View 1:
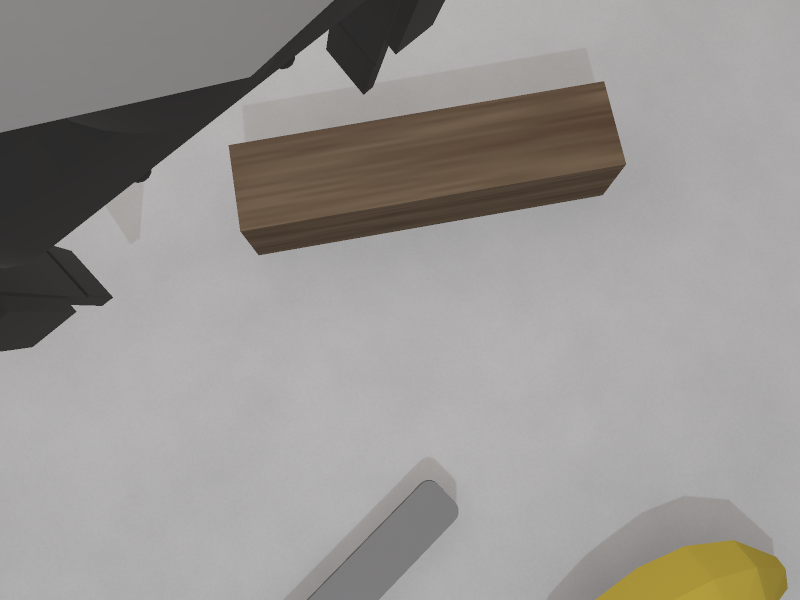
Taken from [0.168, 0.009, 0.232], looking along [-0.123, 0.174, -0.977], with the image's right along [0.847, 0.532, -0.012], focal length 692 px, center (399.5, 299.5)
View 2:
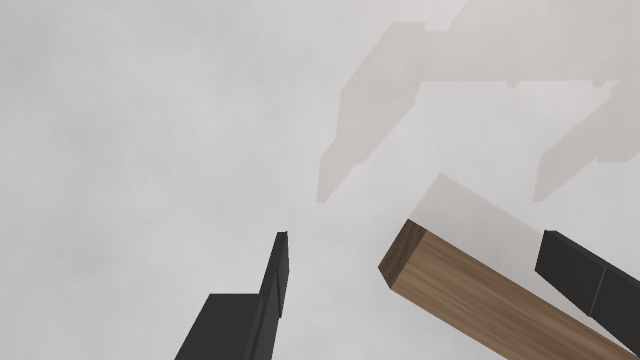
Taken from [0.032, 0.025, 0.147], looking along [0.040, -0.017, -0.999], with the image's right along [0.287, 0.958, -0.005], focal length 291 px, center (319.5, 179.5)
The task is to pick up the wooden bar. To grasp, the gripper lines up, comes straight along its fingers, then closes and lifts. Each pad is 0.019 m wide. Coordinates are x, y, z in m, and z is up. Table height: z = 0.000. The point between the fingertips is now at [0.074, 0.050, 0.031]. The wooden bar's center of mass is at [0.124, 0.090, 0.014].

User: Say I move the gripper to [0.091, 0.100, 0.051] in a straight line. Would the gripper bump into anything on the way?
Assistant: No.
